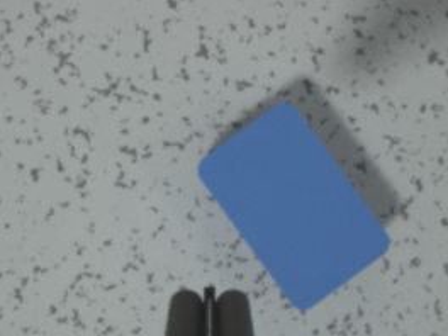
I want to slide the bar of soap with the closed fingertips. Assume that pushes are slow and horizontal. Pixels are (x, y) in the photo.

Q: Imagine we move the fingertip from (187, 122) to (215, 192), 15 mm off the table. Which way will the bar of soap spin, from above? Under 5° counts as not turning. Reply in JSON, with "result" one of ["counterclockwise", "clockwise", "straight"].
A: {"result": "counterclockwise"}
